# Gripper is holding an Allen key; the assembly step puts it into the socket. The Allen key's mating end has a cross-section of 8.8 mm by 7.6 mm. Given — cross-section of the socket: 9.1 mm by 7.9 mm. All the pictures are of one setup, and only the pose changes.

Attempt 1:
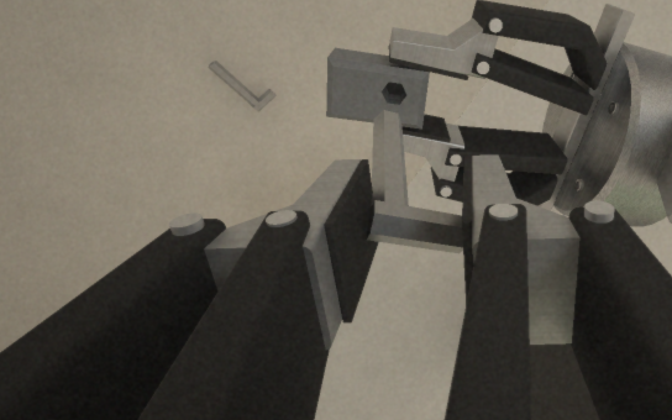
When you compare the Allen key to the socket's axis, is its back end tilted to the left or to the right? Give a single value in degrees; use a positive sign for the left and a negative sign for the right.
-6

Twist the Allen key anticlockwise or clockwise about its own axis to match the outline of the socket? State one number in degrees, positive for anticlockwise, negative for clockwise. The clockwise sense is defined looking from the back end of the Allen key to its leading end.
9

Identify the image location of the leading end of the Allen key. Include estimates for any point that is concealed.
(387, 121)

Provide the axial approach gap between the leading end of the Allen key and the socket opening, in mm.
27

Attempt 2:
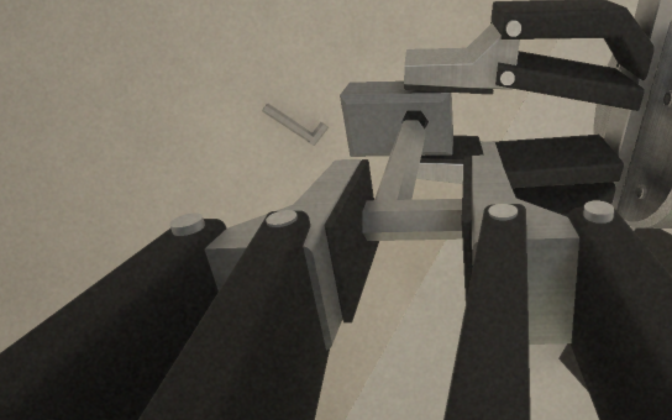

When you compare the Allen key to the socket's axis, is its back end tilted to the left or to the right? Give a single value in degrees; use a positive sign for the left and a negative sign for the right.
0

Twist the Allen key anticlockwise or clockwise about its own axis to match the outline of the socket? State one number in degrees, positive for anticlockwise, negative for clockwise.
0

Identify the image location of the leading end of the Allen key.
(412, 131)

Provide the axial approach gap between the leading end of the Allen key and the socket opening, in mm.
8
